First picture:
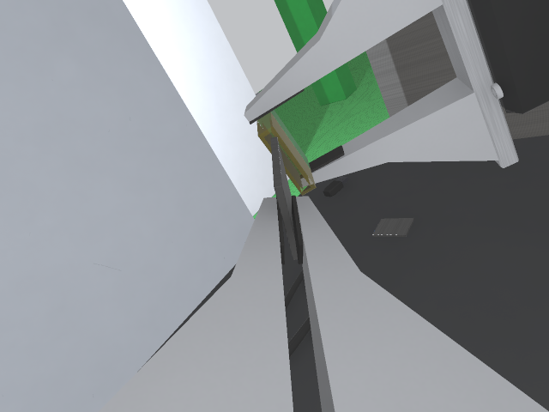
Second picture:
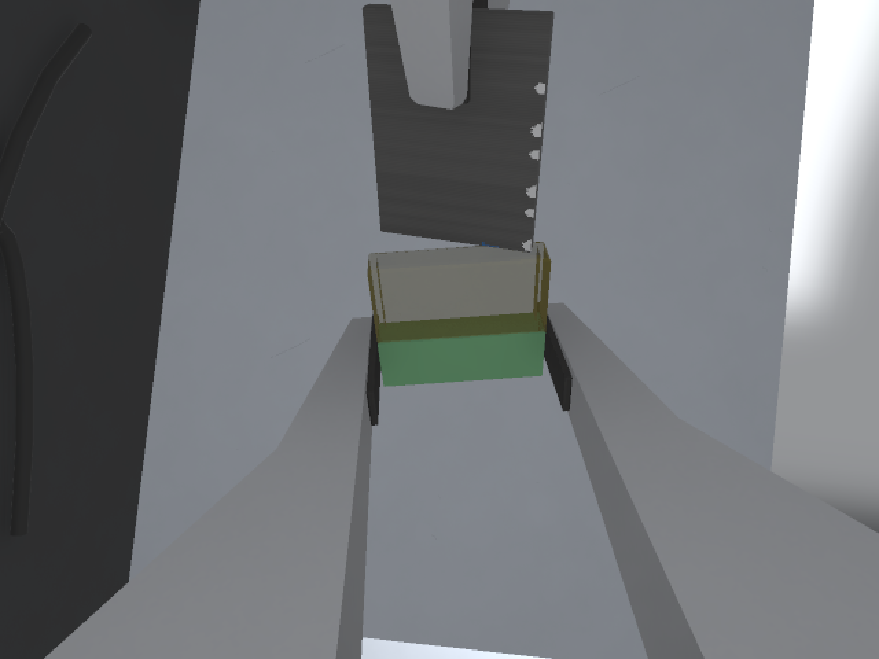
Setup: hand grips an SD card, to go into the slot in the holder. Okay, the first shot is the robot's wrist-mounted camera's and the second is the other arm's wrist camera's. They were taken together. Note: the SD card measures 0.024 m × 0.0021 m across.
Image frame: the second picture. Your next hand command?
Twist the SD card 20° counterclockwise, as seen from its back end. Shift the SD card 3 mm towards the camera. Then push it straight in.
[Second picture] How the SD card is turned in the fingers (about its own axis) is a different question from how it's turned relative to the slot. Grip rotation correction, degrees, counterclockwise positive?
-12°
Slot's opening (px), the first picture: [288, 163]
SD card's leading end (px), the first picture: [281, 170]
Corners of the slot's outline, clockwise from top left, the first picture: [263, 137], [271, 132], [311, 187], [303, 191]
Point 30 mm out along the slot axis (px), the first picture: [298, 215]
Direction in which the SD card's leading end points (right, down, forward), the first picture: [-0.03, -0.53, 0.84]
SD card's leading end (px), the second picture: [455, 239]
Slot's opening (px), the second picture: [457, 255]
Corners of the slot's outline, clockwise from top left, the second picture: [377, 256], [537, 245], [540, 254], [376, 266]
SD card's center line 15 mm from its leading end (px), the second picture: [455, 144]
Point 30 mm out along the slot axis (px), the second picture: [450, 43]
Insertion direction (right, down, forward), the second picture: [0.05, 0.78, 0.62]
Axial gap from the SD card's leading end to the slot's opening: 1 mm
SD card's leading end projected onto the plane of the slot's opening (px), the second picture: [455, 246]
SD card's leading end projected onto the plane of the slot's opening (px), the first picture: [281, 168]
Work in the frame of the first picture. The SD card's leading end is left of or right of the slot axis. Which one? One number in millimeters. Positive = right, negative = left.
-3
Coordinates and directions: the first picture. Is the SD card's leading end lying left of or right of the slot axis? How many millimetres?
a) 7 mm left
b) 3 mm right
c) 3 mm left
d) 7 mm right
c
